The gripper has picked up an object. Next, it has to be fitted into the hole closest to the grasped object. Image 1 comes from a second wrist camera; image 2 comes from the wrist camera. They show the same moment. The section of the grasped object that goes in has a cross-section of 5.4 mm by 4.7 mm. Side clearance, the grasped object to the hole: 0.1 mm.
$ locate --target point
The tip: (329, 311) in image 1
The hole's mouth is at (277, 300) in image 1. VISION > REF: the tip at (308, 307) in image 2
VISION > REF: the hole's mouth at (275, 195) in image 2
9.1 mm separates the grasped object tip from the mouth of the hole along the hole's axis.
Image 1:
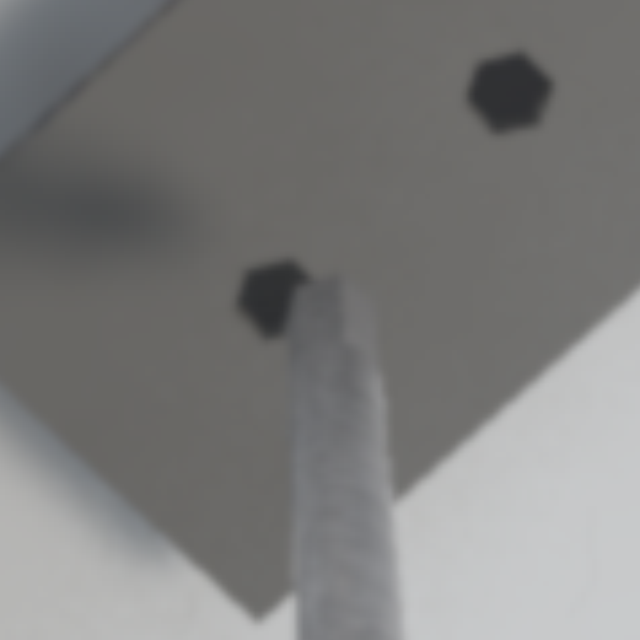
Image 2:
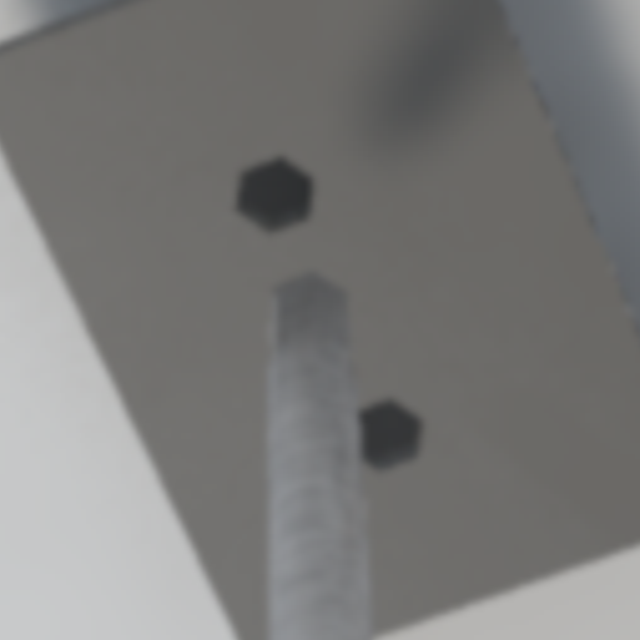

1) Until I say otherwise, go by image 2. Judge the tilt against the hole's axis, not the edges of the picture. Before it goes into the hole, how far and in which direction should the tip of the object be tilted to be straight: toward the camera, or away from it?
3° toward the camera
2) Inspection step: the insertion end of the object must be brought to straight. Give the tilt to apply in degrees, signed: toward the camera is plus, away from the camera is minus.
3°
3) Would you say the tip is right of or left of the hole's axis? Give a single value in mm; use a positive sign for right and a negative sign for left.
2.0
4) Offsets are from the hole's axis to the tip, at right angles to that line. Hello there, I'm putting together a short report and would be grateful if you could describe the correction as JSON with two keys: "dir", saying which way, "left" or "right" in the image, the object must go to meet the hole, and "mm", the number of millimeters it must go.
{"dir": "left", "mm": 2.0}
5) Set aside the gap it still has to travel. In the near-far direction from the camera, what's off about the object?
It's too far from the camera.
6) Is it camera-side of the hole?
No.
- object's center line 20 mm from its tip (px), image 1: (339, 467)
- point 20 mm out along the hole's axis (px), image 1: (302, 440)
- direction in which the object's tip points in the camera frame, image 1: [0.00, -0.30, 0.95]
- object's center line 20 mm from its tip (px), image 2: (314, 452)
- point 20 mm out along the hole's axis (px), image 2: (278, 343)
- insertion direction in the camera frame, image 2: [0.00, -0.35, 0.94]
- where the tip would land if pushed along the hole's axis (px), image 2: (306, 241)
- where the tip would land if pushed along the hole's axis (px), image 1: (317, 252)
